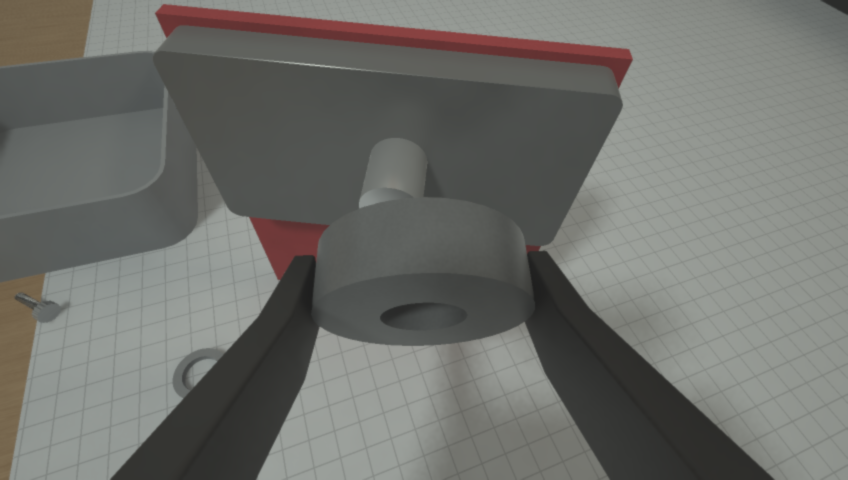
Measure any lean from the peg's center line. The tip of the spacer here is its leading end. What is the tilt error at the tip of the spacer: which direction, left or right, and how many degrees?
Left, 8°

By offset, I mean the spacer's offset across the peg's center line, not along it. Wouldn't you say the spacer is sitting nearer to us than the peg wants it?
Yes

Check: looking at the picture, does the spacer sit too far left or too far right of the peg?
Too far right

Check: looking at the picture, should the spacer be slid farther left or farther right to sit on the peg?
Farther left

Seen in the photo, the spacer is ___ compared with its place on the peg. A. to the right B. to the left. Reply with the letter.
A

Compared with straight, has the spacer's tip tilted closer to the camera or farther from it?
Closer to the camera.
